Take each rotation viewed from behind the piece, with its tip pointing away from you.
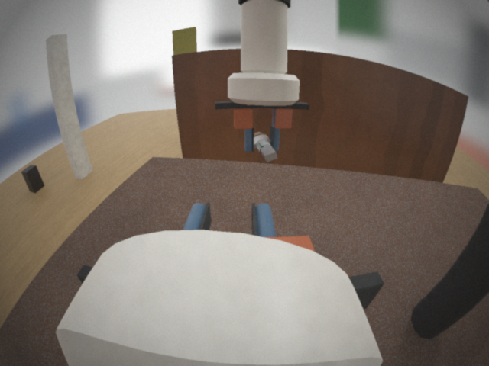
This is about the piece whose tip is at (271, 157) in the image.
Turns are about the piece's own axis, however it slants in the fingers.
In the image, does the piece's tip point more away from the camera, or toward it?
toward

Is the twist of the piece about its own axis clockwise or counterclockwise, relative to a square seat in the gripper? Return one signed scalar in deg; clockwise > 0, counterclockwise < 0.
20
